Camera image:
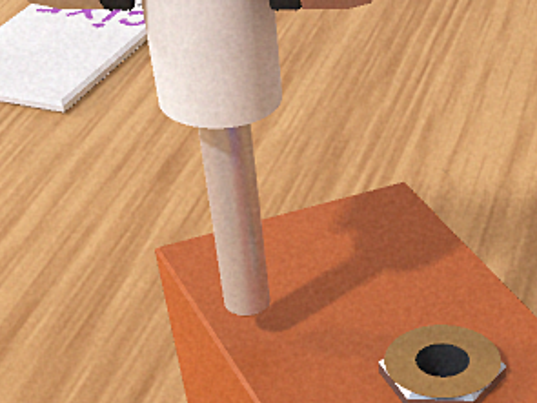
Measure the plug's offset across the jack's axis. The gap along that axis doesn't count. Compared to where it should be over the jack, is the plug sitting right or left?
left

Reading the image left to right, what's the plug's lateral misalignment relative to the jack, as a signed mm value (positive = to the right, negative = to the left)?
-16.6 mm

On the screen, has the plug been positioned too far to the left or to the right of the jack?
It has been positioned too far to the left.

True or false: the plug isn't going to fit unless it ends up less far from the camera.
True
